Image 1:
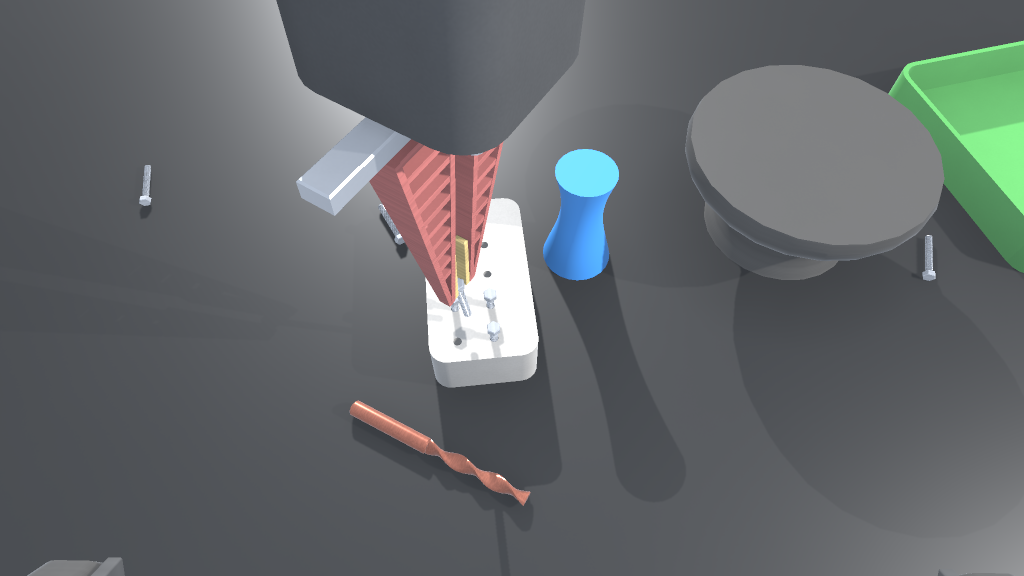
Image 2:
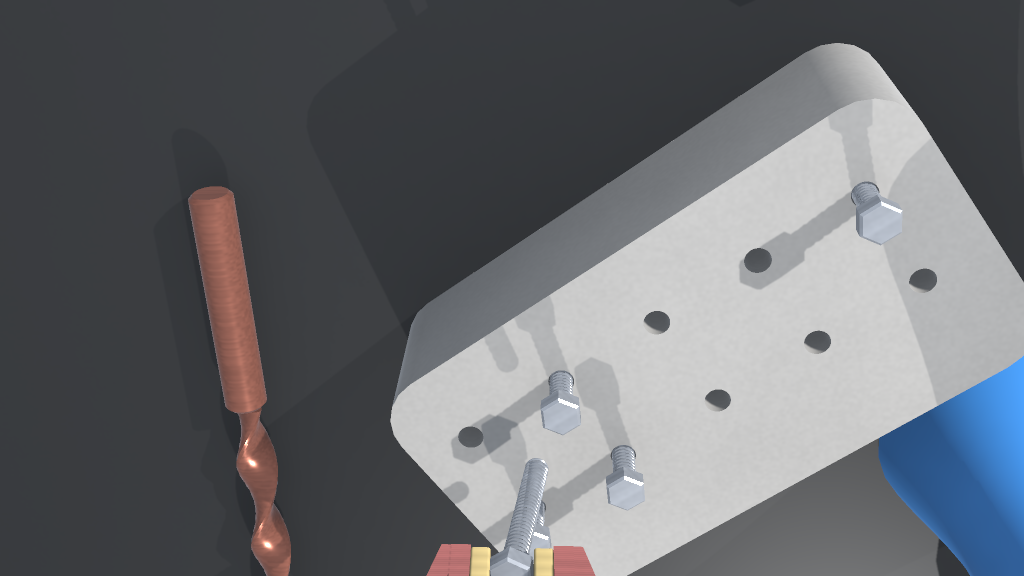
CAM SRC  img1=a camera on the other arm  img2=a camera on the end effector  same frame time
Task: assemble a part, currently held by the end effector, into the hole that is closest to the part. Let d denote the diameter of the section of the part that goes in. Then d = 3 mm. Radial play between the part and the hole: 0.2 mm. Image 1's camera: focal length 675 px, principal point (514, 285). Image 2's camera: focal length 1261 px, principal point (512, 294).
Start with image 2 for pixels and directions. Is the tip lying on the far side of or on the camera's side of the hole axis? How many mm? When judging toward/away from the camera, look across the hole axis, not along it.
camera's side, 1 mm

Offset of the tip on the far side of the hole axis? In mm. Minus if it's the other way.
-1

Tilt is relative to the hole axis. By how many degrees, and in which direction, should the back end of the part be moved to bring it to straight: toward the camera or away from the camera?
3°, away from the camera

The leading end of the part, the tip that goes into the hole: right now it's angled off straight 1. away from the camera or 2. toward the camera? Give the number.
1

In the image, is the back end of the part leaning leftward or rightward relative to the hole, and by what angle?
Leftward, 6°

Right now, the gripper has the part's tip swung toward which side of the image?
Right
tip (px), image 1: (467, 313)
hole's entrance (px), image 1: (457, 341)
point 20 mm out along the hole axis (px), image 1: (453, 315)
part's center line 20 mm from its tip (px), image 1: (458, 288)
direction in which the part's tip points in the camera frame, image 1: [0.10, 0.49, 0.87]
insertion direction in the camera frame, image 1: [0.00, 0.54, 0.84]
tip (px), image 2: (537, 467)
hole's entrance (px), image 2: (470, 437)
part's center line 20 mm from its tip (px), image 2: (514, 560)
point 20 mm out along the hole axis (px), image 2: (458, 531)
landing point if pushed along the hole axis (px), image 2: (538, 434)
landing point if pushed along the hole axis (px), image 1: (468, 323)

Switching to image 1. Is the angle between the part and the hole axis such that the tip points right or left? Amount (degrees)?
right, 7°

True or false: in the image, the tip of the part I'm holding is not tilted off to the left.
True
